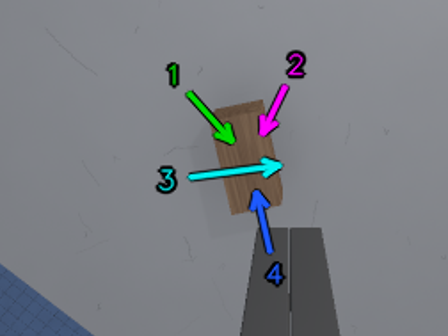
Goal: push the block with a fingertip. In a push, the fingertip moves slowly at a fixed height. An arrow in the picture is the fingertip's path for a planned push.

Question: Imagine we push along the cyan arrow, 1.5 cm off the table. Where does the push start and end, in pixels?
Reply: From [190, 177] to [278, 165]

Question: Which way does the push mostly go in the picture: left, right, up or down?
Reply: right

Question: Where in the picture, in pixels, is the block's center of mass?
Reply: [247, 155]

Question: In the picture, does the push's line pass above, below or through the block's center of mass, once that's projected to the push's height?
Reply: Below it

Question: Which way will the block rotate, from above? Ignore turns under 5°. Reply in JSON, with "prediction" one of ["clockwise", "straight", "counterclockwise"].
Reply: {"prediction": "counterclockwise"}
